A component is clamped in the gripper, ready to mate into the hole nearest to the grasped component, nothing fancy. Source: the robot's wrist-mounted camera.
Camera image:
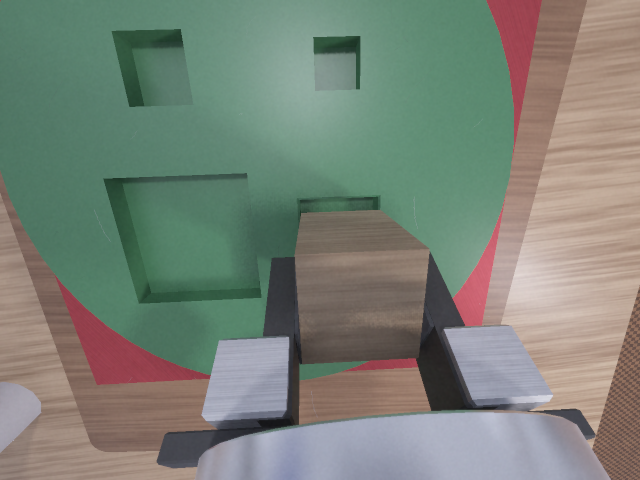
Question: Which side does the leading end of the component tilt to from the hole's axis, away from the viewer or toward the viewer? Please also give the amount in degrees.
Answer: 0 degrees
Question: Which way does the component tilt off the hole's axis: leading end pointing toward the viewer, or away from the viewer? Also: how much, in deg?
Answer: 0 degrees
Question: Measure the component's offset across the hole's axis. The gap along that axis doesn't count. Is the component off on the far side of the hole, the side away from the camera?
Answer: Yes
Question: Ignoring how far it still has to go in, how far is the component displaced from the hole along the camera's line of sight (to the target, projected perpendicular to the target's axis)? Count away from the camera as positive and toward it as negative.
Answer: +2.8 mm
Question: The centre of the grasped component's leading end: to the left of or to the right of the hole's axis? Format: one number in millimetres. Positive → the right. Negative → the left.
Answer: -1.0
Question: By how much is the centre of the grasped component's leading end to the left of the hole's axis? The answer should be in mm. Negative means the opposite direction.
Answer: 1.0
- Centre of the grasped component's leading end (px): [341, 248]
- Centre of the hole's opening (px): [339, 236]
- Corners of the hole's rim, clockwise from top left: [299, 200], [378, 196], [376, 269], [303, 273]
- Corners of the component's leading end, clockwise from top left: [301, 212], [380, 209], [377, 280], [305, 284]
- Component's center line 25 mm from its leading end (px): [348, 269]
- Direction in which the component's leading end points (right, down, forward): [-0.03, -0.31, 0.95]
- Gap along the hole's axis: 10.0 mm
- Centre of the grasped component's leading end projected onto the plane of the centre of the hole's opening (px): [339, 242]
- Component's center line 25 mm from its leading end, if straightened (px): [348, 269]
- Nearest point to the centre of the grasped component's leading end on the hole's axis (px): [341, 242]
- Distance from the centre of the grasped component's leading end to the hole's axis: 3.0 mm
